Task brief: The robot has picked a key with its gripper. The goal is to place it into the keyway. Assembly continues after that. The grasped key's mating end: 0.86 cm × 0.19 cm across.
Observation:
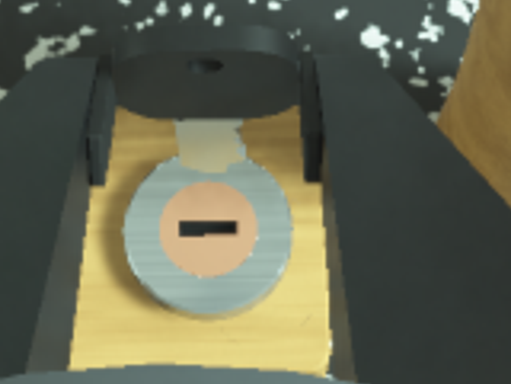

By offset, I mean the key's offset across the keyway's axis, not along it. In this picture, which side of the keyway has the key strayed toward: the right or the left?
It has strayed toward the right.

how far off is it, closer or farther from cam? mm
closer, 1.2 mm

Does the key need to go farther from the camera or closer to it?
Farther from the camera, by 1.2 mm.
